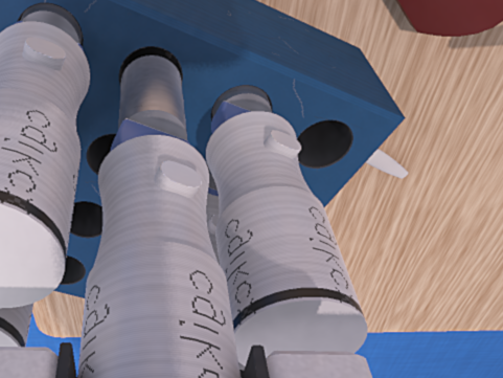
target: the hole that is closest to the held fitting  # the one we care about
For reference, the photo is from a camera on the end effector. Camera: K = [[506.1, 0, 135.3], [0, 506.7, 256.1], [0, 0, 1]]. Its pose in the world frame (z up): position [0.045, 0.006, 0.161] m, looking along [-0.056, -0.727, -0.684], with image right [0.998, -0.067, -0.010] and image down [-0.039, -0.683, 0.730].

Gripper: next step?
It's lined up and straight, so slide it straight in.
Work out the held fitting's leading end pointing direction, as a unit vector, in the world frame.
[0.00, 0.01, -1.00]
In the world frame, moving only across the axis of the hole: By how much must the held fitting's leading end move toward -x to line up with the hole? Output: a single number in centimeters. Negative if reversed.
0.01
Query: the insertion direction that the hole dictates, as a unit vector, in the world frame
[0.00, 0.00, -1.00]
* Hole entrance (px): (150, 77)
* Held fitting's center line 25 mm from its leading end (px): (152, 143)
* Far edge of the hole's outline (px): (151, 105)
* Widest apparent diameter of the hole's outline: 62 px
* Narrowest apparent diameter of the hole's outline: 58 px
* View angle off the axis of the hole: 27.4°
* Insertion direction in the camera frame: [0.01, -0.73, 0.68]
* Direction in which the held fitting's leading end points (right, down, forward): [0.01, -0.73, 0.68]
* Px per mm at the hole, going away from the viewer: 3.8
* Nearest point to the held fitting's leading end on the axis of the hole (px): (150, 83)
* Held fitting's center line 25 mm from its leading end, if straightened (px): (152, 142)
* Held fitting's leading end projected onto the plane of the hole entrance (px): (150, 77)
